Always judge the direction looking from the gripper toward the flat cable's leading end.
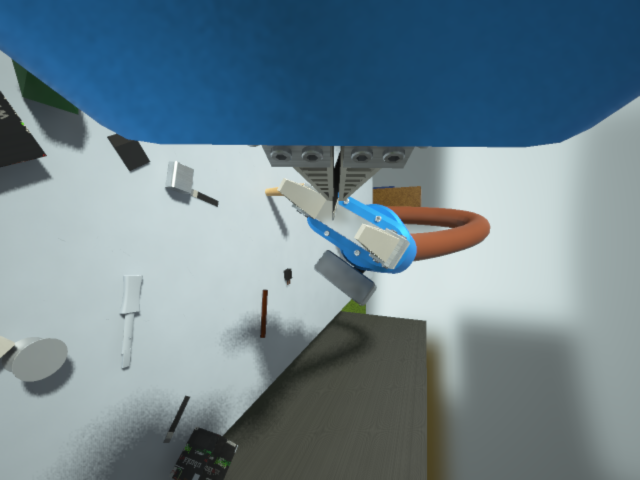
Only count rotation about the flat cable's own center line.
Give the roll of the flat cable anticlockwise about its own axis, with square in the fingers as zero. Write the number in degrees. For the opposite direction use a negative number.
-15
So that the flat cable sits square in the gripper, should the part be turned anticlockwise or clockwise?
Anticlockwise
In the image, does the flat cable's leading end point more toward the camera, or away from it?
Away
